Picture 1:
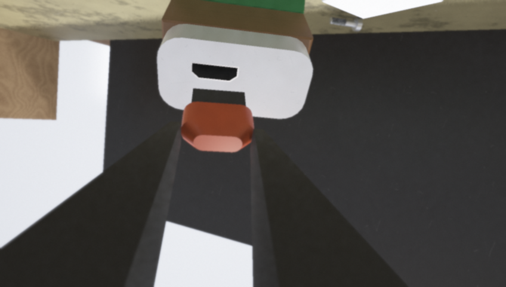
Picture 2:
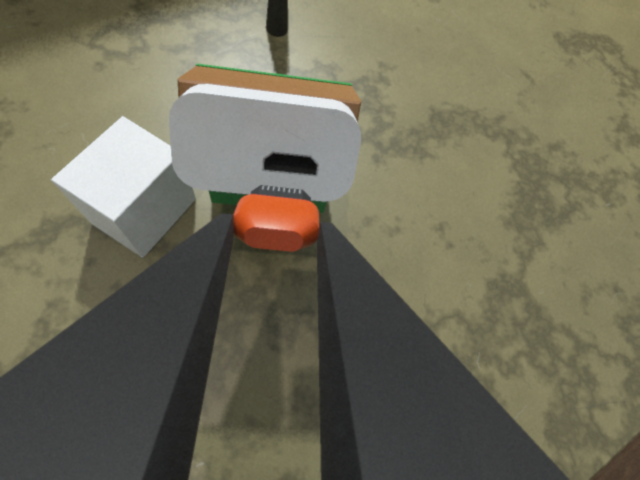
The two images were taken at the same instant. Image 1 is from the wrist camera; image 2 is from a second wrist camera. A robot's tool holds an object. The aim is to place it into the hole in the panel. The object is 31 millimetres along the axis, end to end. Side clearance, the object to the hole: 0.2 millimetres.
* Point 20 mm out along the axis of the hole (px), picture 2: [290, 182]
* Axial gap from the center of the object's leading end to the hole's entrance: 26.3 mm
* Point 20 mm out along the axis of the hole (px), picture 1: [212, 94]
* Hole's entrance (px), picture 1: [214, 72]
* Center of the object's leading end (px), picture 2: [281, 196]

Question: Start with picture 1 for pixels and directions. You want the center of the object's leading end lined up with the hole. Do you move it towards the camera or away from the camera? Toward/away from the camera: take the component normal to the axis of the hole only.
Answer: Away
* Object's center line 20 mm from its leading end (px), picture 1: [218, 125]
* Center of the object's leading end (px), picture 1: [218, 97]
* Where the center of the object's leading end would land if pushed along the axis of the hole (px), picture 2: [283, 169]

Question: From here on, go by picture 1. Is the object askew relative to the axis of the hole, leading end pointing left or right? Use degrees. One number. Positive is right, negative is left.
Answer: -2

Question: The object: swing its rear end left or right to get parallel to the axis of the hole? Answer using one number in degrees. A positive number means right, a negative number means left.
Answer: -2

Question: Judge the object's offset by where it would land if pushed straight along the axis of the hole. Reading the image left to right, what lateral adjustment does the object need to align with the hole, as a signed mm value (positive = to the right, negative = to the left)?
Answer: -3.0 mm

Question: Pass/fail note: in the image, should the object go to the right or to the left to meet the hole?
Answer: To the left
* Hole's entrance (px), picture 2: [290, 163]

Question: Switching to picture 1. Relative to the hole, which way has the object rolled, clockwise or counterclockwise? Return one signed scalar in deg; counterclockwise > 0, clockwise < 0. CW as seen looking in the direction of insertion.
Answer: 0

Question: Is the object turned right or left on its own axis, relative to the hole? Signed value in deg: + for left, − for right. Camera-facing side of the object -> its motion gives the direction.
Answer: 0
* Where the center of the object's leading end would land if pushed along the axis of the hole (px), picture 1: [221, 67]
